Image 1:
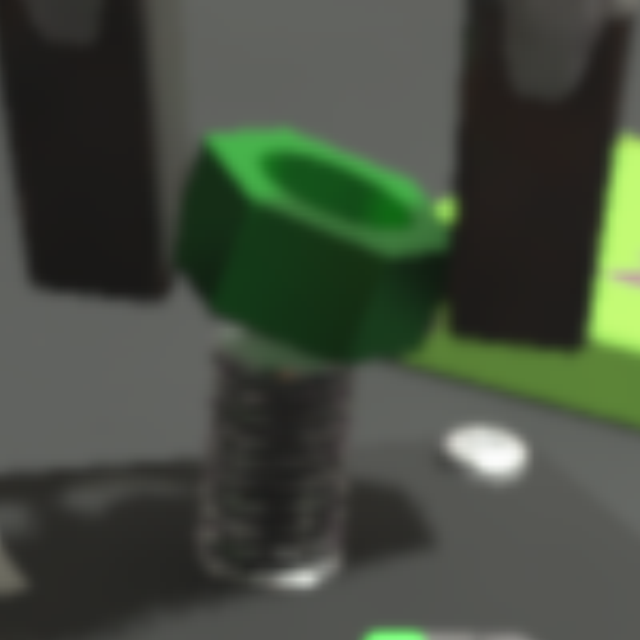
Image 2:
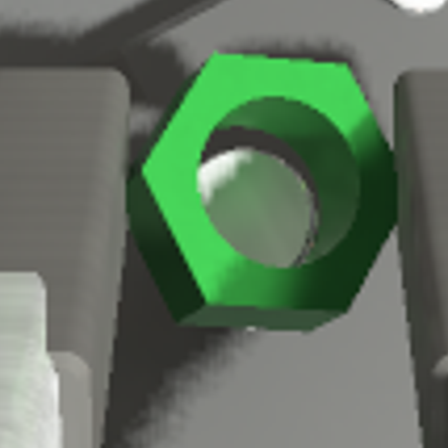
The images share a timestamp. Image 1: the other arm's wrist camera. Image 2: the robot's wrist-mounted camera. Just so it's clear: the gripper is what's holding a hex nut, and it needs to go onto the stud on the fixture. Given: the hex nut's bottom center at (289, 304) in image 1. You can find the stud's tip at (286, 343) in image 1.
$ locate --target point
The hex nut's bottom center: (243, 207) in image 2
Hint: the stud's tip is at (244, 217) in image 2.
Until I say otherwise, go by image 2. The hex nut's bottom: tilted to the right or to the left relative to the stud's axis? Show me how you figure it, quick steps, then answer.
Bottom at (243, 207)
10 mm back along its center line: (297, 167)
If it were straight, that would be at (242, 164)
The difference has a component of 55.6 px to the right
At about 19.71 px/mm, that's 55.6 / 19.71 = 2.8 mm
Its top leans asin(2.8 / 10) = 16° that way, so its bottom points to the left
Final answer: left

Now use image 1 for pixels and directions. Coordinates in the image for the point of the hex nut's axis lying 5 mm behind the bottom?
(323, 220)

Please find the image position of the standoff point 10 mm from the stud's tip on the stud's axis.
(302, 161)

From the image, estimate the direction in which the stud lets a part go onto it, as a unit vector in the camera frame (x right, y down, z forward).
[-0.10, 0.92, 0.39]

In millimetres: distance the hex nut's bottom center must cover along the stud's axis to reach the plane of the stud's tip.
2.1 mm

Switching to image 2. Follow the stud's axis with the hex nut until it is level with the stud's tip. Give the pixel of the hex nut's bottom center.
(243, 215)

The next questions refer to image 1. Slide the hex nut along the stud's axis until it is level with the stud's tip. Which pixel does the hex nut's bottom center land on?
(286, 342)
